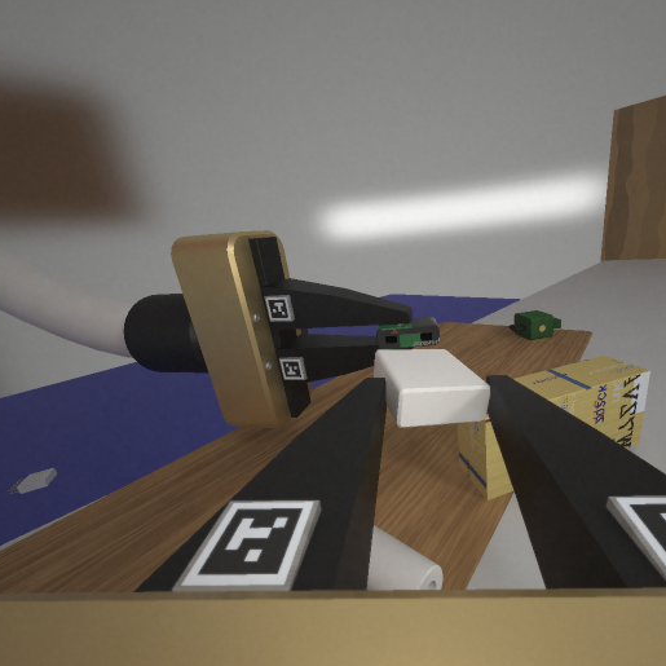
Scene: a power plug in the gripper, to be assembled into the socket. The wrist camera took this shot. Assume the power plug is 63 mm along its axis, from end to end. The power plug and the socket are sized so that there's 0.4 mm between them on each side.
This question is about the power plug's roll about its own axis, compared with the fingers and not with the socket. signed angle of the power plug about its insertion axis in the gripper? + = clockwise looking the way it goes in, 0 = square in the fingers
+7.3°
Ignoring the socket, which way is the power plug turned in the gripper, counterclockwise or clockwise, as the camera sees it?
It's turned clockwise in the gripper.
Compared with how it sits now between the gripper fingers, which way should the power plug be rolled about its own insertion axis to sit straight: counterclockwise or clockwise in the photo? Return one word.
counterclockwise
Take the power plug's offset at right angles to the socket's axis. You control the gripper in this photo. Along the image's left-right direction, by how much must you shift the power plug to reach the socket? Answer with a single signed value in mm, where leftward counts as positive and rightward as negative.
-5 mm
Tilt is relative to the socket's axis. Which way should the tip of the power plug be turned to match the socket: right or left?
Right
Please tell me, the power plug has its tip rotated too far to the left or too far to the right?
Too far to the left.
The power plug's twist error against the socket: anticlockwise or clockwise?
The twist error is clockwise.
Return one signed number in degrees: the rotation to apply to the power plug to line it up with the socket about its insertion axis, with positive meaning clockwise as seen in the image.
-10.3
